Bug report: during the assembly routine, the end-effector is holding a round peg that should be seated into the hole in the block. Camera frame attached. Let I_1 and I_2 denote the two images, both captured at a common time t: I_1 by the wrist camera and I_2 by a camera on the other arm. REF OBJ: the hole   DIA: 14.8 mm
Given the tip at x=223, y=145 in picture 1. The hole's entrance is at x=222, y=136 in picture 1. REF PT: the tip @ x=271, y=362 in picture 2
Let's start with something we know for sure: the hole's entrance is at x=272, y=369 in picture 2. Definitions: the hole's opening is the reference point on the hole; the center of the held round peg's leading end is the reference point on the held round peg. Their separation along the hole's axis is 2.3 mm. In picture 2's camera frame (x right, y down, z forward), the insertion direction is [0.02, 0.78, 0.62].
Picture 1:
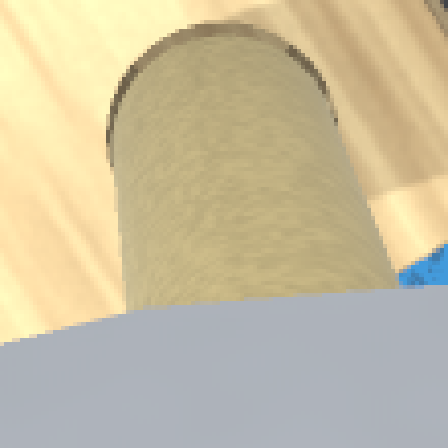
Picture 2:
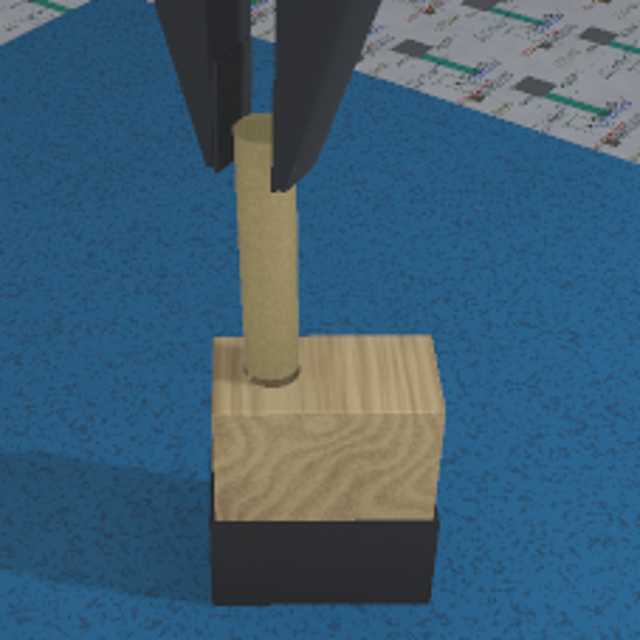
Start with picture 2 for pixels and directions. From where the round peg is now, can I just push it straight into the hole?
Yes. It's lined up and straight, so slide it straight in.
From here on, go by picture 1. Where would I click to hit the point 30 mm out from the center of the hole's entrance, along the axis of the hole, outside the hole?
x=245, y=314
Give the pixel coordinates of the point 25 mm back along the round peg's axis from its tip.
x=258, y=291
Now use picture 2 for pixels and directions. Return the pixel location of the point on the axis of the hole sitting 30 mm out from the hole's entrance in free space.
x=272, y=275
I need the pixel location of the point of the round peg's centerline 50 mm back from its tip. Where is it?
x=266, y=196
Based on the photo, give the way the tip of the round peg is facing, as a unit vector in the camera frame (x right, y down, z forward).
[0.05, 0.79, 0.61]
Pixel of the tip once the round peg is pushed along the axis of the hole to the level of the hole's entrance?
x=271, y=369
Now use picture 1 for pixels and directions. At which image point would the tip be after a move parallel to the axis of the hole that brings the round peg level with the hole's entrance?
x=222, y=134
